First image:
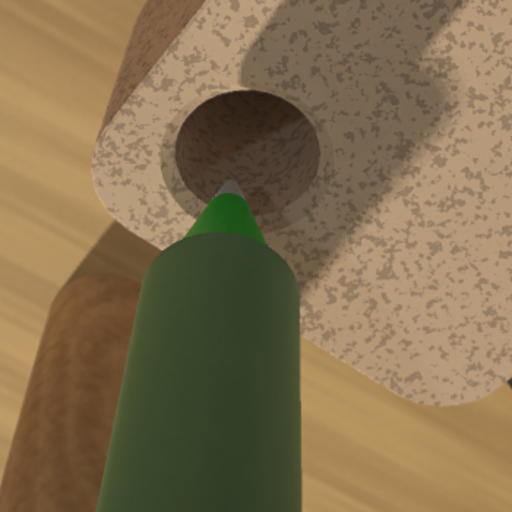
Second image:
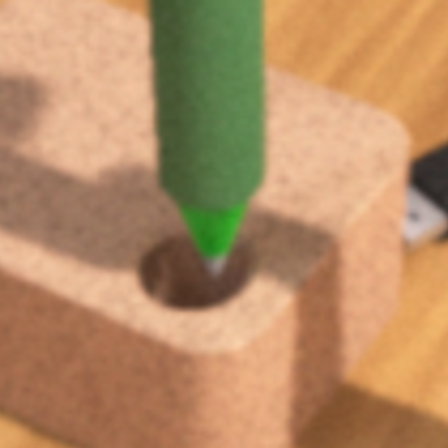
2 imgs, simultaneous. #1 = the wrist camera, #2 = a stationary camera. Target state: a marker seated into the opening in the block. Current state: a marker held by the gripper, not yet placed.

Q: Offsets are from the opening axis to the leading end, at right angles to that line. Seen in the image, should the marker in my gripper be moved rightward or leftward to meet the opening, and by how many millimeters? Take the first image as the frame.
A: Rightward, 2 mm
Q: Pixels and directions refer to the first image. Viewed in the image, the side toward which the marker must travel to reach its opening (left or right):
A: Right
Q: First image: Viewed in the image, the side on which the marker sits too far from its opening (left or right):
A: Left
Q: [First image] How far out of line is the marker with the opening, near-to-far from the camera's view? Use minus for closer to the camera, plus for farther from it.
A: +3 mm
